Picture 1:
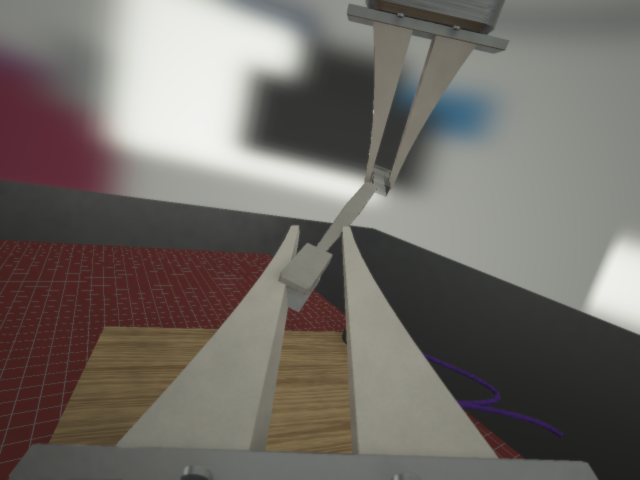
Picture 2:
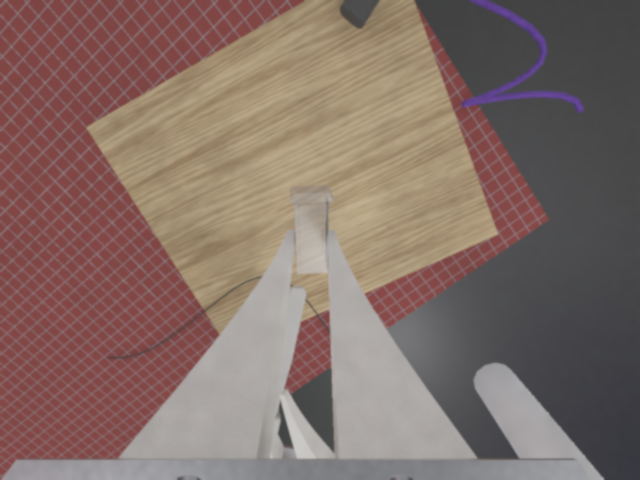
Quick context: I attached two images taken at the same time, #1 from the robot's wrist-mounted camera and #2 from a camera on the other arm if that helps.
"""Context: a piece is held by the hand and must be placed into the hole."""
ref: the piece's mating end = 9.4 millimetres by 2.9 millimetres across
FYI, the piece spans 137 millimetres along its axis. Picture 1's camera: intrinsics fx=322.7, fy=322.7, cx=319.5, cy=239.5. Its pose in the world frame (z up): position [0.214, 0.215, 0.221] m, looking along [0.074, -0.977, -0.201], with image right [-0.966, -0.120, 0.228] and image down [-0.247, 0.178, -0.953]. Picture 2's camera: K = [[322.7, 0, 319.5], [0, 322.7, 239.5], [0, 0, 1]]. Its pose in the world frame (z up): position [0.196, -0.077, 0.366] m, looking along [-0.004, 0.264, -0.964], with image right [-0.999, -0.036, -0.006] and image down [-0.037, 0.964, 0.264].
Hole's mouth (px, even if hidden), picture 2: (311, 268)
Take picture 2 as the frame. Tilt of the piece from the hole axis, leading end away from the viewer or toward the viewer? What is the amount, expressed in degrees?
Away, 1 degree
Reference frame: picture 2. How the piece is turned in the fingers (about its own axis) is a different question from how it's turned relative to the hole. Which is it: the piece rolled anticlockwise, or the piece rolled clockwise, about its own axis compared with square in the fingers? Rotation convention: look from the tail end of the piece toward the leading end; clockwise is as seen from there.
Clockwise
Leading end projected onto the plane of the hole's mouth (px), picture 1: (372, 180)
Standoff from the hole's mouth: 8 mm
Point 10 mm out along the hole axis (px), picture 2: (311, 284)
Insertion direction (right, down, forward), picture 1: [0.16, -0.46, 0.87]
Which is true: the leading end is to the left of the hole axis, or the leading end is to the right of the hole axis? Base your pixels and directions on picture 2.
Left
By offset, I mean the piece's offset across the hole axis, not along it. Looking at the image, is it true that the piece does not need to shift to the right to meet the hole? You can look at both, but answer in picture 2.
No
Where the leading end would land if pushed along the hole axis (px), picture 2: (297, 273)
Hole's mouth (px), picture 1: (379, 188)
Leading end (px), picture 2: (298, 287)
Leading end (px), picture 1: (371, 184)
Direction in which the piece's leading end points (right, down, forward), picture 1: [0.32, -0.39, 0.86]
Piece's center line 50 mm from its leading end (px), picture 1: (355, 205)
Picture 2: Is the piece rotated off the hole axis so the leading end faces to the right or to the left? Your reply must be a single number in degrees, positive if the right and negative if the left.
10
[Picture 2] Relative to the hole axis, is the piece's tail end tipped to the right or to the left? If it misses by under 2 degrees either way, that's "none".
Left
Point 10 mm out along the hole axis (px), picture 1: (379, 193)
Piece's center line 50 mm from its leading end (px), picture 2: (284, 355)
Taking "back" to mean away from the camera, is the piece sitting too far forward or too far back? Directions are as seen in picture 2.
too far forward
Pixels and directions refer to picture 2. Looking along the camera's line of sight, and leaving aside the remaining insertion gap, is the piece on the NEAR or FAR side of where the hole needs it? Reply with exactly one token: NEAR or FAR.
NEAR
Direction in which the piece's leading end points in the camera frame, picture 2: [0.19, -0.84, -0.51]
